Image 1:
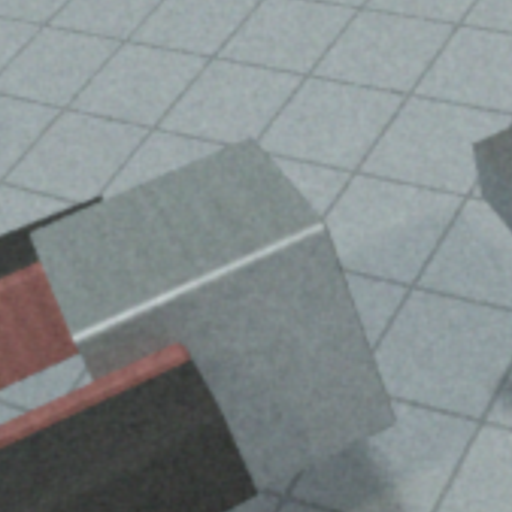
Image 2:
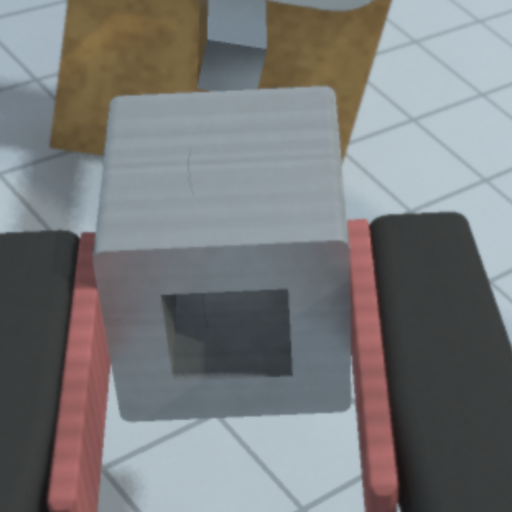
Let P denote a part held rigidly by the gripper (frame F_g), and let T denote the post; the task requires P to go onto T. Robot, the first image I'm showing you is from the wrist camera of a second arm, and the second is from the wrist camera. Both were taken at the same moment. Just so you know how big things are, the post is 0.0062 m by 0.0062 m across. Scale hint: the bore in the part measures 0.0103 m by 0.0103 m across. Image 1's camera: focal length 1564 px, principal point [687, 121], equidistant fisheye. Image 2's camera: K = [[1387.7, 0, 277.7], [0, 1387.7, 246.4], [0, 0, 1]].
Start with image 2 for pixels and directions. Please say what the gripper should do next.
Turn the part 14 degrees clockwise, as seen from its tail end. Then push it straight on.
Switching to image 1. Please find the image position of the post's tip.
[492, 189]
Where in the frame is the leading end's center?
[322, 276]
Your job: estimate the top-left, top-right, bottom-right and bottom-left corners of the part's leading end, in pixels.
[250, 132], [326, 221], [400, 427], [318, 321]
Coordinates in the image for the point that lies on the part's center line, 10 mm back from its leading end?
[214, 326]
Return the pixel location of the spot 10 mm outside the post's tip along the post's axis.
[389, 237]
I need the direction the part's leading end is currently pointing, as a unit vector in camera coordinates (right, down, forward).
[0.83, -0.39, 0.39]
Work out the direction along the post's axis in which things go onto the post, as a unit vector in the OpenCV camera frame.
[0.83, -0.39, 0.39]
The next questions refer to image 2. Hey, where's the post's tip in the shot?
[231, 69]
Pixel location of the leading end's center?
[229, 177]
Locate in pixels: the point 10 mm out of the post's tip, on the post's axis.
[231, 127]
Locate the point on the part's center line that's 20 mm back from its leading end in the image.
[228, 327]
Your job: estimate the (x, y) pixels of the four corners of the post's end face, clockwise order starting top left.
[207, 39], [267, 49], [255, 97], [197, 88]
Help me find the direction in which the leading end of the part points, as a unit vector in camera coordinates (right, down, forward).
[-0.02, -0.67, 0.74]
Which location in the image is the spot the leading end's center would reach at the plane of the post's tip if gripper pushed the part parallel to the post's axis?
[229, 76]
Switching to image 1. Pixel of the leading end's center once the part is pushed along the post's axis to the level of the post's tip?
[493, 197]
